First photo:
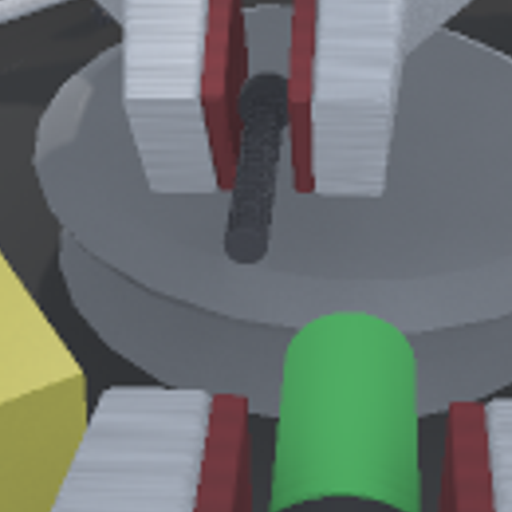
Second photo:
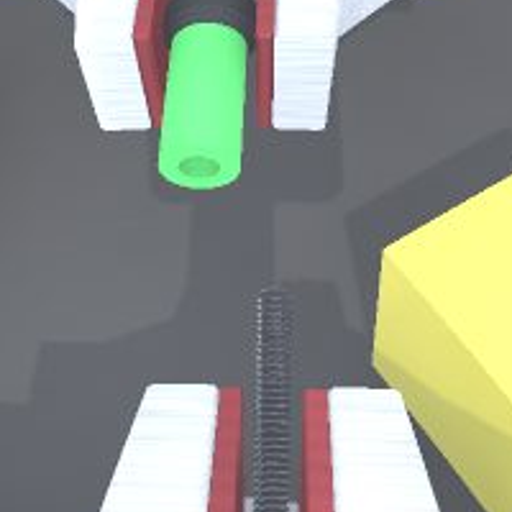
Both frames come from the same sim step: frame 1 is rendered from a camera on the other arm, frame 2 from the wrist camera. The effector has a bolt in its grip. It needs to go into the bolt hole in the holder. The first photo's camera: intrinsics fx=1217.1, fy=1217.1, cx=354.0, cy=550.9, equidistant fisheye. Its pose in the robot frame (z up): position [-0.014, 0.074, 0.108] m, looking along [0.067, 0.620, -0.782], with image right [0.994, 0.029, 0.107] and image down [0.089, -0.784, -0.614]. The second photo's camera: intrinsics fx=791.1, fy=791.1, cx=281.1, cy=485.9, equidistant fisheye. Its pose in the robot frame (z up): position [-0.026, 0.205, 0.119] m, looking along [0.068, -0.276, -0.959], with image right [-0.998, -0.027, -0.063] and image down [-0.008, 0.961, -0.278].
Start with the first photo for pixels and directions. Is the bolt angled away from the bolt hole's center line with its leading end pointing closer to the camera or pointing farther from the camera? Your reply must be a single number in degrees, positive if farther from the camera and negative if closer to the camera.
+3
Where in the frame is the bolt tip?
(245, 248)
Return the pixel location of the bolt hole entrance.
(349, 366)
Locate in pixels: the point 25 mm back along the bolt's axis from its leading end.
(265, 116)
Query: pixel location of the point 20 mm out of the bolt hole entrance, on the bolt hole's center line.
(354, 234)
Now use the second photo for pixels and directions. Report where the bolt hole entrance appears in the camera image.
(199, 167)
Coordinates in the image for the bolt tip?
(274, 295)
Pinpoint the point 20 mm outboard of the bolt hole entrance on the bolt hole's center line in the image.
(188, 317)
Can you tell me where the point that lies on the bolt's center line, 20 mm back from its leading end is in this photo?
(271, 467)
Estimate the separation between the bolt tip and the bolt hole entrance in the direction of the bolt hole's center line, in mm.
17.1 mm
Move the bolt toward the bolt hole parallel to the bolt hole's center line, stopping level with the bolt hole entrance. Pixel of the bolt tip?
(277, 168)
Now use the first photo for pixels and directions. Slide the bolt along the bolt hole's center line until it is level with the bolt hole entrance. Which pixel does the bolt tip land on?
(226, 362)
